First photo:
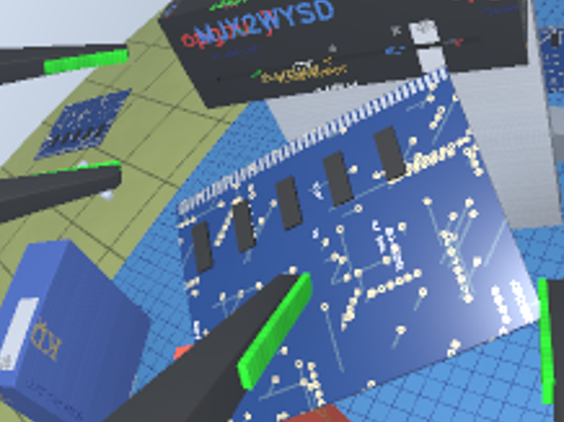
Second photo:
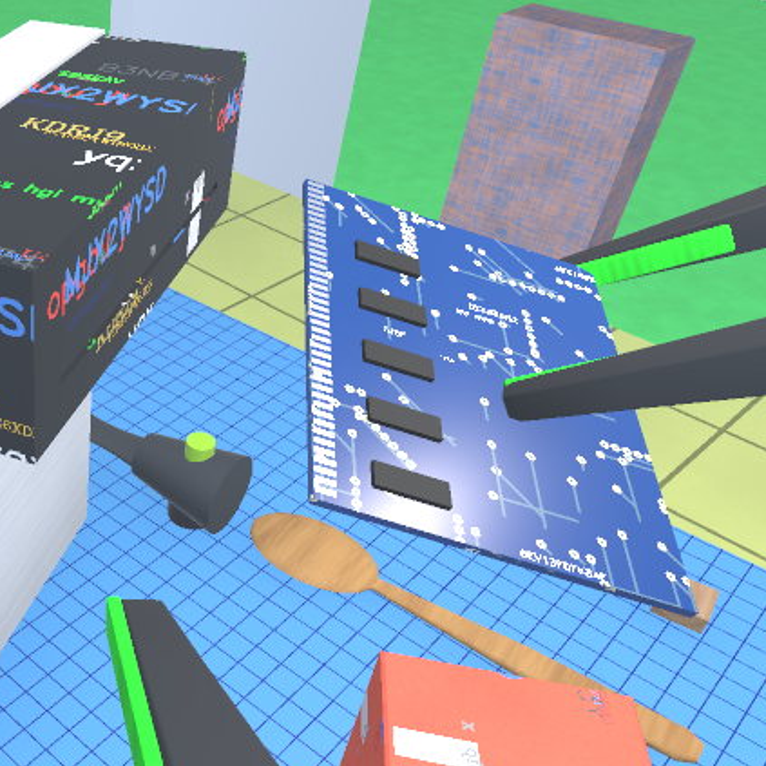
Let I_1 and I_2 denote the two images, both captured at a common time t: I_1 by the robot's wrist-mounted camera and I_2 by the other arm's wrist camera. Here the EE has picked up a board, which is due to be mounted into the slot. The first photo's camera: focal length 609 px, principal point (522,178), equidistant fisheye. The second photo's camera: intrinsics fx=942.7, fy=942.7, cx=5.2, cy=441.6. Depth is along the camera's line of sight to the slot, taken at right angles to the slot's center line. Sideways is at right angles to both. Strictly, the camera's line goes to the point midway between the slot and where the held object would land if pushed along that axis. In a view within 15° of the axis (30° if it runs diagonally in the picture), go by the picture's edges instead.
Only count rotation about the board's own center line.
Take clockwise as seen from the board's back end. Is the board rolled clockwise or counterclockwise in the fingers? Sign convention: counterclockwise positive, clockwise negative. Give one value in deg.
13
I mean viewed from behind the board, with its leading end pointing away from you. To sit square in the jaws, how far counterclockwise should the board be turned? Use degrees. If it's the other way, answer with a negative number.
-13
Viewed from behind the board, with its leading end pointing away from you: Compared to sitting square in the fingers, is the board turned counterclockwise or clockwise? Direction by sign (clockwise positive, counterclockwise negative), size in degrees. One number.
-13
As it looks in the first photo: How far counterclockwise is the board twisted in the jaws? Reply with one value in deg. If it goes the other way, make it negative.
13
